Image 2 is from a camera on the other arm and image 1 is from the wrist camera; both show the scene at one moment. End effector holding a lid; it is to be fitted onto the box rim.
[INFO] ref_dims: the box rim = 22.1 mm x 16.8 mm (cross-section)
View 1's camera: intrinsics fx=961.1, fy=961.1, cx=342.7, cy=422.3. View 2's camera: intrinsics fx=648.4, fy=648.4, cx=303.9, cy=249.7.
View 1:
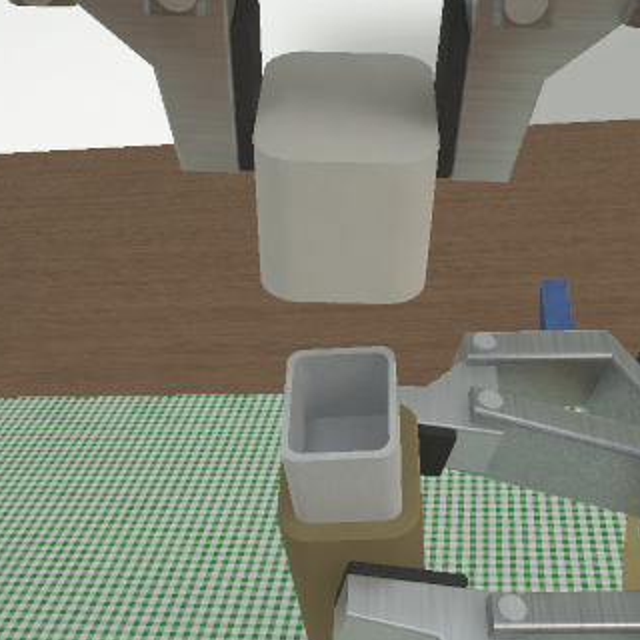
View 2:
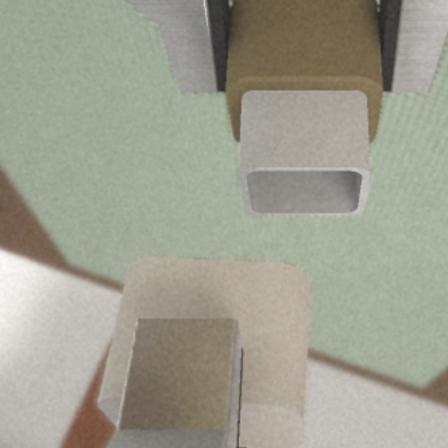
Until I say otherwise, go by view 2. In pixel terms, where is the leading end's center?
[223, 292]
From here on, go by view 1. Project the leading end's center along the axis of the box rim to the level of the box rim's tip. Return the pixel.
[355, 339]
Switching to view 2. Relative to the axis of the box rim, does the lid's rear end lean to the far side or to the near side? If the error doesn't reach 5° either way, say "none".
Near side
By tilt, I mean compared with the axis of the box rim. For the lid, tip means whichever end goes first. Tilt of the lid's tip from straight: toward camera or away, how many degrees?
Away, 6°
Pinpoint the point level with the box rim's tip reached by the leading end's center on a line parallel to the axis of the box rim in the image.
[229, 186]
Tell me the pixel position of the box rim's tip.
[304, 193]
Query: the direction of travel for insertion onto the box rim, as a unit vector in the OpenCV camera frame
[0.00, -0.91, 0.42]
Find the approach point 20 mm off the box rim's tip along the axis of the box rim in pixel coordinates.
[304, 300]
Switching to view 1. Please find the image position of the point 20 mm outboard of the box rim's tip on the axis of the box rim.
[325, 301]
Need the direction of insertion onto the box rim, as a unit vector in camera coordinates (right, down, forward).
[0.09, 0.64, 0.76]
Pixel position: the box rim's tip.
[339, 400]
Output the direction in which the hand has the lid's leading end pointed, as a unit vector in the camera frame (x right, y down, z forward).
[-0.02, 0.69, 0.73]
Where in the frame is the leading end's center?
[344, 241]
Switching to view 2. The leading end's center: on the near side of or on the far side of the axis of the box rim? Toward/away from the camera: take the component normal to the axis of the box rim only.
Near side
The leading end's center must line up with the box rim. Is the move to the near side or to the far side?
Far side
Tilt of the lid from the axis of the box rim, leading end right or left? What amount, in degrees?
Right, 4°
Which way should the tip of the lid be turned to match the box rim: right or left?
Left
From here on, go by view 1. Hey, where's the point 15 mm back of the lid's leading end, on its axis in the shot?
[346, 147]
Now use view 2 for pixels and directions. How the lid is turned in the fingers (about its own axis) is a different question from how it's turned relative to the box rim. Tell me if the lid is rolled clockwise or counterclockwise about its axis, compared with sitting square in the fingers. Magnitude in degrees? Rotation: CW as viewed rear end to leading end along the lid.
0°
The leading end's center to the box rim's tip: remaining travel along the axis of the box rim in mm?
19.5 mm
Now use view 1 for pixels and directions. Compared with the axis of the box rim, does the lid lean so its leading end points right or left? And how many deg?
Left, 7°
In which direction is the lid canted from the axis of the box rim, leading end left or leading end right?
Left
